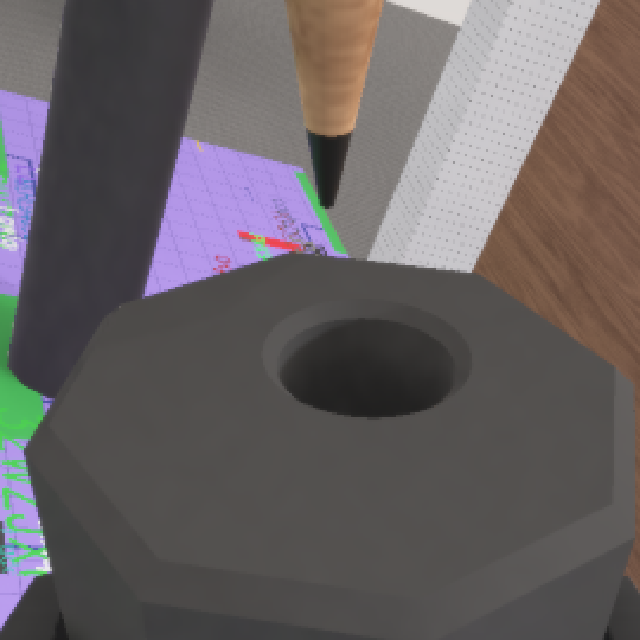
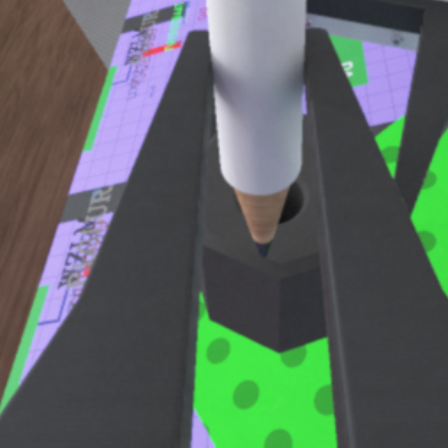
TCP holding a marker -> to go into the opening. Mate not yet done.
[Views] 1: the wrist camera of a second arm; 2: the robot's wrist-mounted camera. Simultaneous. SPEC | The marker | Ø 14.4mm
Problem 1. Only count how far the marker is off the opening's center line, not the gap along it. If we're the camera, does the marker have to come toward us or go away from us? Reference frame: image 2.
away from us
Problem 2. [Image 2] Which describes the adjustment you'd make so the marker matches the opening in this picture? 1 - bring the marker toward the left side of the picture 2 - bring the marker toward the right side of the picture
2
